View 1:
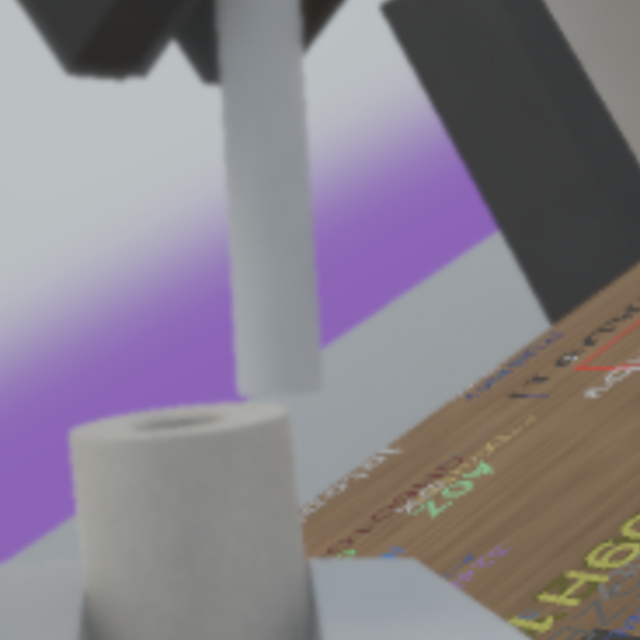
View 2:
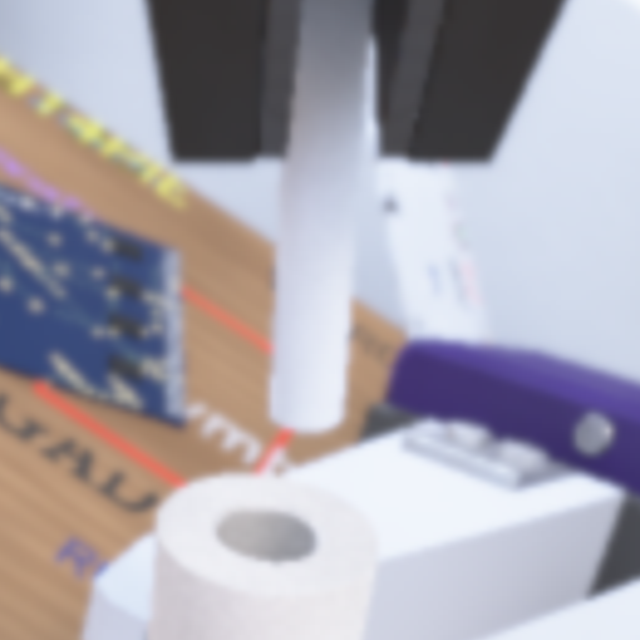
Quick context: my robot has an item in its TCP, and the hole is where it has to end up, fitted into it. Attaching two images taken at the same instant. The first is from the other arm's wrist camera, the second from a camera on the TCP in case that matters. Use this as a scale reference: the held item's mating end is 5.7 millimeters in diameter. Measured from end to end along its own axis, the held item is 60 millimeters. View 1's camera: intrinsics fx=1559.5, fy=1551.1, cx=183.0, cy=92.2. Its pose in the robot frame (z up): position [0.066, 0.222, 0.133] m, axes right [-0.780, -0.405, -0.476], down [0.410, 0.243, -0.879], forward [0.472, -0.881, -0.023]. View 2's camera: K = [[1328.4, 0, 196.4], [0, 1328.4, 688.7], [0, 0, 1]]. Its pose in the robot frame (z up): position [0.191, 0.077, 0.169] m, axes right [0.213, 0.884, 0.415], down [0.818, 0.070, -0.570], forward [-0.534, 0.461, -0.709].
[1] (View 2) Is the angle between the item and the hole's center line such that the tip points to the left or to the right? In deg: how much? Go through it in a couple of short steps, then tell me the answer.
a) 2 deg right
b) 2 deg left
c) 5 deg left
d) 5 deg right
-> Tip at x=306, y=413
20 mm back along its center line: x=320, y=156
If it were straight, that would be at x=345, y=156
The difference has a component of 24.2 px to the left
At about 14.21 px/mm, that's 24.2 / 14.21 = 1.7 mm
Its rear end leans asin(1.7 / 20) = 5° that way, so its tip points to the right
Final answer: d
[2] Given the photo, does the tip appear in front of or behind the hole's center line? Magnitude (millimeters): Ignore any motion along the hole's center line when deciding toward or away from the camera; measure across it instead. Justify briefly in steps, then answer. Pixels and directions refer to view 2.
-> View 2: tip at x=306, y=413, hole at x=268, y=531
View 1: tip at x=280, y=392, hole at x=178, y=420
Let g be the gap along the axis, d the offset away from view 2's camera, and s the offset to the right in view 2
s ≈ 1.6 mm
In view 2 it looks 9.6 mm out along the axis: 0.85 g + 0.52 d = 9.6
In view 1 it looks 1.1 mm out along the axis: 0.99 g - 0.1 d - 0.07 s = 1.1
Solving: g = 2.7 mm, d = 14.1 mm
Final answer: Behind, 14.1 mm
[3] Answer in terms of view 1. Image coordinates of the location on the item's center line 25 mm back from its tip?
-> x=259, y=27
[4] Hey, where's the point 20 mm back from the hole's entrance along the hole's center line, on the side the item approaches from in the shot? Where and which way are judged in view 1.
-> x=150, y=154
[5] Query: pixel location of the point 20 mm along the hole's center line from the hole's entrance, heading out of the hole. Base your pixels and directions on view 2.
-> x=305, y=263
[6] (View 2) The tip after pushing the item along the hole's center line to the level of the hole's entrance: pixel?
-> x=301, y=443
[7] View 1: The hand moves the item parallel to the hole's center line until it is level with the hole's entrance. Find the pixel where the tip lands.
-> x=284, y=432
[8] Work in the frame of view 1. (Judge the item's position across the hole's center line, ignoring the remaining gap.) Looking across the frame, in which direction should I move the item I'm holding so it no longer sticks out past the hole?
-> To the left.
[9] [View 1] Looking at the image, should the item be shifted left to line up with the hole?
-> Yes
